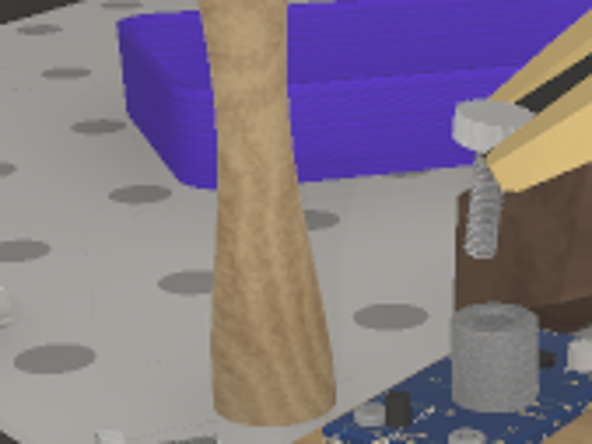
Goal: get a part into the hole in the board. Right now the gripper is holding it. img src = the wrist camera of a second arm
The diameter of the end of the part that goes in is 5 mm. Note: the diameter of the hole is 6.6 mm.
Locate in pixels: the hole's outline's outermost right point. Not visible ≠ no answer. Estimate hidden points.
(515, 317)
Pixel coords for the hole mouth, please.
(494, 317)
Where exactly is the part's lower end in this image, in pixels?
(480, 251)
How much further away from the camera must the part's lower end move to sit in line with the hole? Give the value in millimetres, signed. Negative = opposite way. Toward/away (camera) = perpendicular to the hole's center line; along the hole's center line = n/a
-2.1
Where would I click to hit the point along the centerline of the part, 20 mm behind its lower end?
(495, 121)
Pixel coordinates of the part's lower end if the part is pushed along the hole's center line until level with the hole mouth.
(480, 312)
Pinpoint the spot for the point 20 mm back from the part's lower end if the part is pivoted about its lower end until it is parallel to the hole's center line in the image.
(479, 117)
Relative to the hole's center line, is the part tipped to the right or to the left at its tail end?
right
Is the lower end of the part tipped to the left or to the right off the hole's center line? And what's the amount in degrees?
left, 7°
